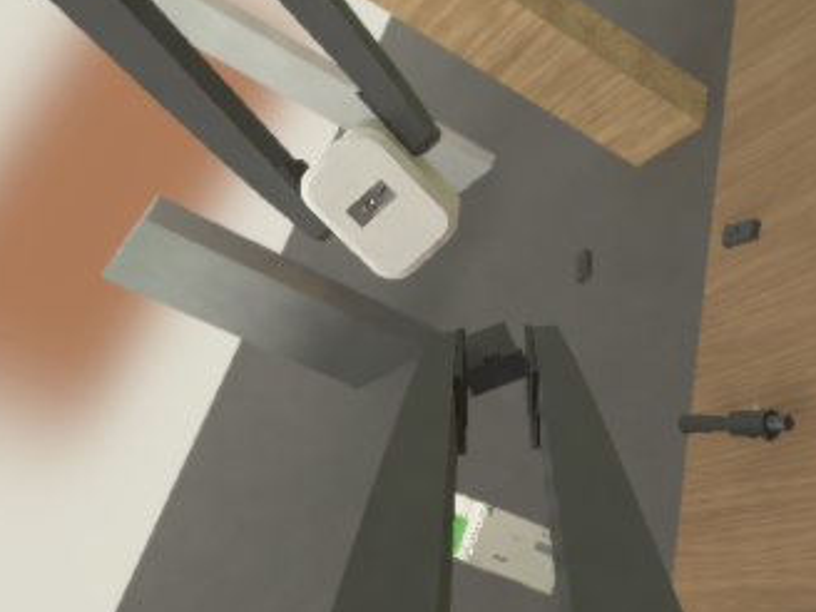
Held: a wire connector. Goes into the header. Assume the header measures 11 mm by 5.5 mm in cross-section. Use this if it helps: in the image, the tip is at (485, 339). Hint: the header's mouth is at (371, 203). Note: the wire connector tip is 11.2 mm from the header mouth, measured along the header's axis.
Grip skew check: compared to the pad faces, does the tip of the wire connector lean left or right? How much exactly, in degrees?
left, 6°
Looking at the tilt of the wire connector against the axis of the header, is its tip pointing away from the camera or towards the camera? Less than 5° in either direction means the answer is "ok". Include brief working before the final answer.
Tip at (485, 339)
20 mm back along its center line: (495, 369)
If it were straight, that would be at (484, 380)
The difference has a component of 12.5 px towards the camera
At about 4.83 px/mm, that's 12.5 / 4.83 = 2.6 mm
Its back end leans asin(2.6 / 20) = 7° that way, so its tip points away from the camera
Final answer: away
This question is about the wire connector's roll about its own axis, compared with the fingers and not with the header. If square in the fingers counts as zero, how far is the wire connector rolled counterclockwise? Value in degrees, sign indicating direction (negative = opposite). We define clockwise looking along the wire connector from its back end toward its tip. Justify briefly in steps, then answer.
Across its tip, its midline runs from (462, 348) to (507, 331)
Square in the fingers, that would run from (461, 342) to (508, 337)
So it's rolled about 16° counterclockwise
Final answer: 16
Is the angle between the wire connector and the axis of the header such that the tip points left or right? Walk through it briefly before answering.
Tip at (485, 339)
20 mm back along its center line: (495, 369)
If it were straight, that would be at (484, 380)
The difference has a component of 9.1 px right
At about 5.05 px/mm, that's 9.1 / 5.05 = 1.8 mm
Its back end leans asin(1.8 / 20) = 5° that way, so its tip points left
Final answer: left
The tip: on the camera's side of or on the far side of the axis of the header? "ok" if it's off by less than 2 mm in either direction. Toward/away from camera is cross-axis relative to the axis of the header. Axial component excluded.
far side
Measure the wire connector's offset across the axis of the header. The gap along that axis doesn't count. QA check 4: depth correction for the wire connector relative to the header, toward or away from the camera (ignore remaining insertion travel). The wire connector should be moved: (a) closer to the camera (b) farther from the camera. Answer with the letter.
a
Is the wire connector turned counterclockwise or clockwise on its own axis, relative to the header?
clockwise
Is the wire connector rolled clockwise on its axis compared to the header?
yes
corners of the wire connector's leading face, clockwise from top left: (458, 337), (504, 321), (511, 342), (465, 359)
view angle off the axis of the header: 16°
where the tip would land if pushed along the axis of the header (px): (485, 320)
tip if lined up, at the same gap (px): (364, 217)
